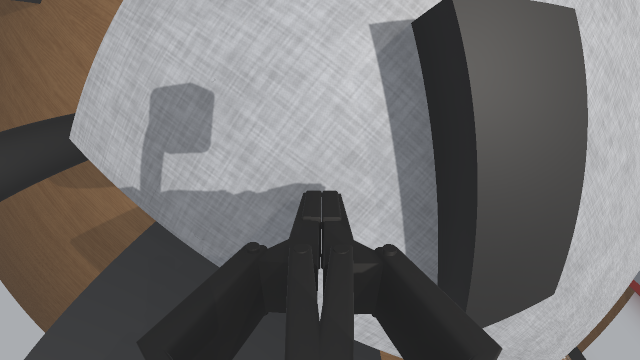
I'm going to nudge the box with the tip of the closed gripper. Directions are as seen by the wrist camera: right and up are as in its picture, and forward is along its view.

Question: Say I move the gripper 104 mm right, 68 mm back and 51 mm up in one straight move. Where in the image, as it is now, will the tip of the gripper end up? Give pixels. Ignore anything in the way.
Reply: [580, 96]

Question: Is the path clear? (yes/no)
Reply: no

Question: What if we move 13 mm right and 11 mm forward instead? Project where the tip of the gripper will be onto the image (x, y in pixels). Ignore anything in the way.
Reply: [345, 211]

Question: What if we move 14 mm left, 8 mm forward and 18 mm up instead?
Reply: [296, 178]

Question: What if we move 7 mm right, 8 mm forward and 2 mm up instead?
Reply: [334, 208]
